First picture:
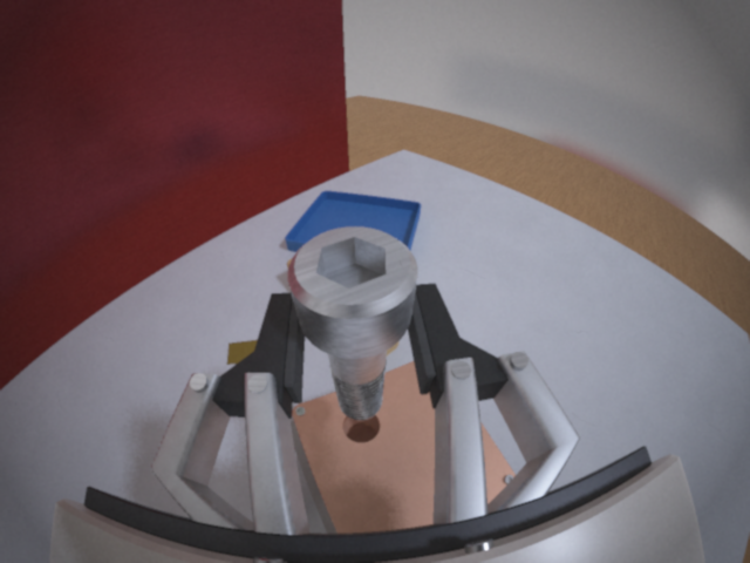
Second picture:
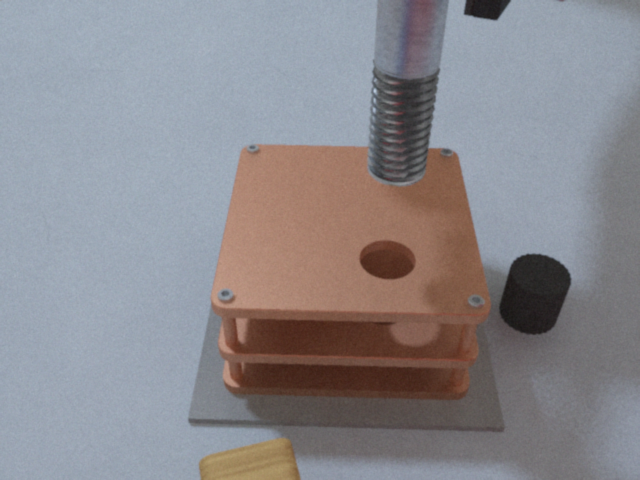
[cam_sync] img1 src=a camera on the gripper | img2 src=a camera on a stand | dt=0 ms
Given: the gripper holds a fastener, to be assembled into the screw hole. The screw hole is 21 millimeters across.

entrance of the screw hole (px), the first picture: (361, 425)
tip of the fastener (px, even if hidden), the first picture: (360, 401)
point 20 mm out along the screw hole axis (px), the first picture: (360, 413)
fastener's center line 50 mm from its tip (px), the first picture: (356, 341)
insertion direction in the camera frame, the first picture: [0.02, 0.73, 0.68]
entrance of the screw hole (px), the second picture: (387, 259)
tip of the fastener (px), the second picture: (396, 170)
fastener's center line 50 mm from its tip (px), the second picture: (410, 24)
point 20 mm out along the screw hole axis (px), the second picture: (391, 218)
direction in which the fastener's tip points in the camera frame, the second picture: [-0.01, 0.74, 0.67]
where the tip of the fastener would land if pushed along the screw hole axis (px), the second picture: (386, 256)
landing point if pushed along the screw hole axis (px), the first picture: (362, 427)
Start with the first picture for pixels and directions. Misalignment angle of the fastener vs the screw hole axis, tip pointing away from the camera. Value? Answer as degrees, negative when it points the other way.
1
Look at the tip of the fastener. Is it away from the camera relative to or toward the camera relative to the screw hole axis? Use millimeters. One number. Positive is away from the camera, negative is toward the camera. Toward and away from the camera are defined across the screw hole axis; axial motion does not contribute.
-1.2
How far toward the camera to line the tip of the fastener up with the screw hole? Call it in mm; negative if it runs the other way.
-1.2
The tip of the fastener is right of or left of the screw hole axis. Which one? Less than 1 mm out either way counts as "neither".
neither
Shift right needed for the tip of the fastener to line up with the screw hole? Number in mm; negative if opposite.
-0.5
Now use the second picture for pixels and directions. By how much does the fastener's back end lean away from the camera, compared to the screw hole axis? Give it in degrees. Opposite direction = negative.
1
